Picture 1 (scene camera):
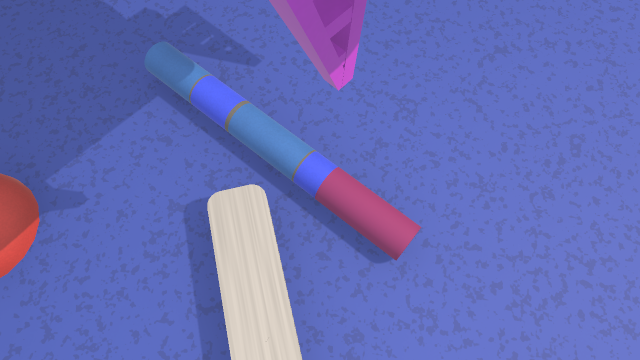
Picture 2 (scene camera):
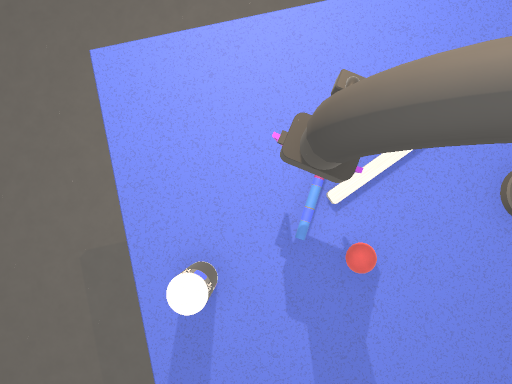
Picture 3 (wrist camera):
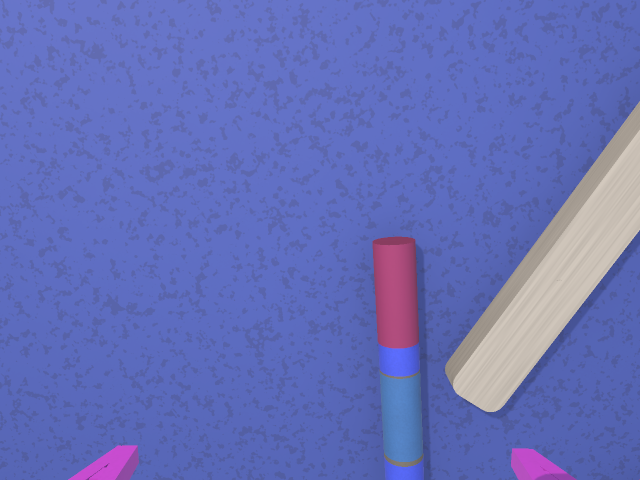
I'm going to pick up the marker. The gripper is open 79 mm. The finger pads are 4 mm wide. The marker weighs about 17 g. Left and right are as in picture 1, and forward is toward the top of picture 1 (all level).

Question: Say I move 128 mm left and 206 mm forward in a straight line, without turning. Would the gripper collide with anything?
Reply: Yes.
